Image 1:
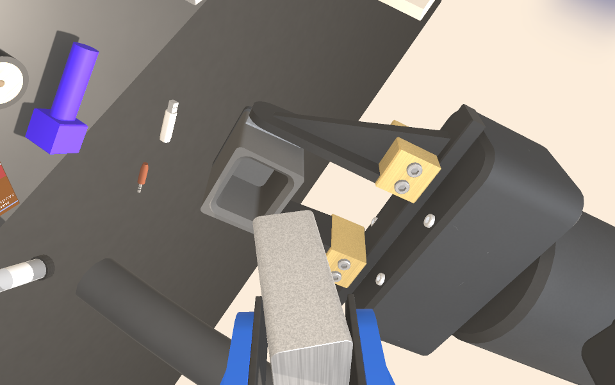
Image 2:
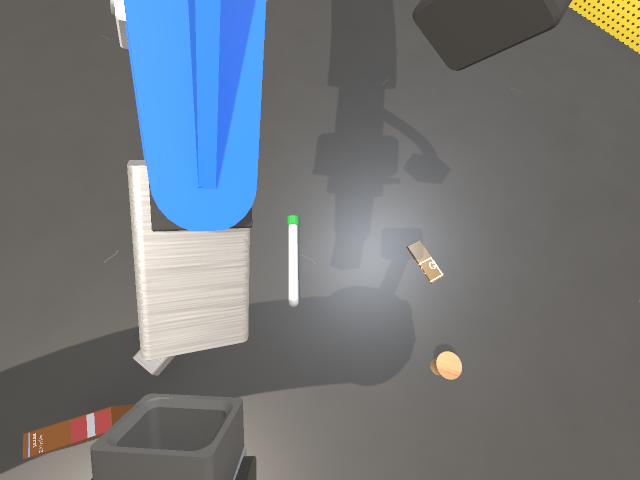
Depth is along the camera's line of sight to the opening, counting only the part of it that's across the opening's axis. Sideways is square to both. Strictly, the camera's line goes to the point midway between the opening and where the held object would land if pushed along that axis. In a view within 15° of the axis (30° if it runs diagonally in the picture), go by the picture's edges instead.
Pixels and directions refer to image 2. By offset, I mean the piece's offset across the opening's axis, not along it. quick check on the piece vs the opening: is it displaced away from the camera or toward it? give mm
toward the camera, 12.1 mm

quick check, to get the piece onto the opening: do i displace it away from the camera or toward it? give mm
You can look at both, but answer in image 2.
away from the camera, 12.1 mm

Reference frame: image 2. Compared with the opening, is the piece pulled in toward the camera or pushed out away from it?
Pulled in

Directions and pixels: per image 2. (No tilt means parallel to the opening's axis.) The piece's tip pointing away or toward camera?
away

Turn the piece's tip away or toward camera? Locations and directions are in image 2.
toward

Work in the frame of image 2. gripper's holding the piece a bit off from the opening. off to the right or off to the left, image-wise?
to the right

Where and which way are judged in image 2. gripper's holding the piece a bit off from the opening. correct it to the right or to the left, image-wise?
to the left

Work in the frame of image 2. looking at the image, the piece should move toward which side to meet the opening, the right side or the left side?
the left side

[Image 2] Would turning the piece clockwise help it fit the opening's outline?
Yes.
